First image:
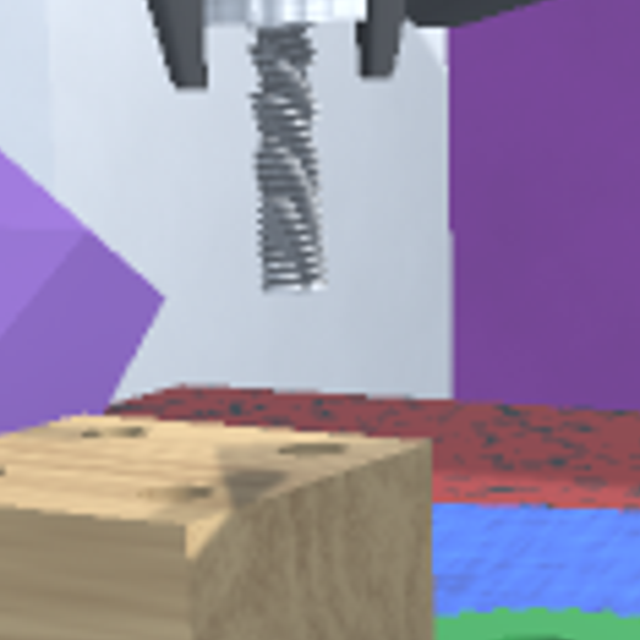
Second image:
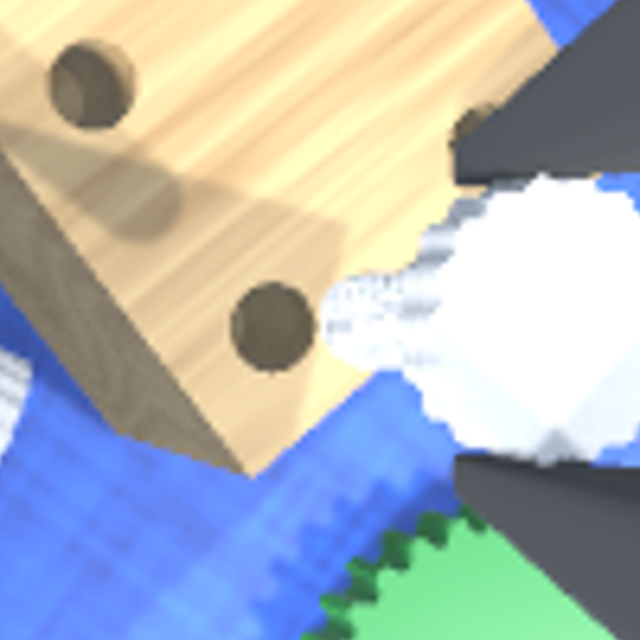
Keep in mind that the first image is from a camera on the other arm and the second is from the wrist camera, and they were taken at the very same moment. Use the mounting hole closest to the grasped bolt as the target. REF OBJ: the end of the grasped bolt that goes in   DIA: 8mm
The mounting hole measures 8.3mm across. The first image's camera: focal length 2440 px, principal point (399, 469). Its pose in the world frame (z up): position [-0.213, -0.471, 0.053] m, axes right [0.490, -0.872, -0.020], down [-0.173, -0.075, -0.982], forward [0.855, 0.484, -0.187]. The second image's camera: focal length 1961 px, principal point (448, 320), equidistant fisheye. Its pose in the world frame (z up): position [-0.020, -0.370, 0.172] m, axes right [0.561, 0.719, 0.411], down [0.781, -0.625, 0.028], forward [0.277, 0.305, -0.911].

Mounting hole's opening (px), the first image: (313, 449)
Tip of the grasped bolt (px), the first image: (294, 288)
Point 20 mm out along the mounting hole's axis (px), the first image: (308, 274)
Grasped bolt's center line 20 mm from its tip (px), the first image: (284, 110)
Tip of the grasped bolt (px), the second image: (362, 319)
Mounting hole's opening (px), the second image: (273, 327)
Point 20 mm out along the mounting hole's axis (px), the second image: (353, 335)
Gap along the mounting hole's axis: 18.3 mm
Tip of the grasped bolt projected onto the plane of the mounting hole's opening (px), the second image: (288, 314)
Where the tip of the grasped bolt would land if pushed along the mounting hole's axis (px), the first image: (299, 448)
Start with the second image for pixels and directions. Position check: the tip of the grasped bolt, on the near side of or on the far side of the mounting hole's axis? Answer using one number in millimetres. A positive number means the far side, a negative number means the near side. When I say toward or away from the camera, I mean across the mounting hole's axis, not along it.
1.3
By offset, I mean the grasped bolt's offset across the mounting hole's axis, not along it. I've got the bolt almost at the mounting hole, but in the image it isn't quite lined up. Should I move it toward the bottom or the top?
bottom
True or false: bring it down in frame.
True
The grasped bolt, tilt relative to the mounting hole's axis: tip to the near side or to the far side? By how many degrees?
0 degrees
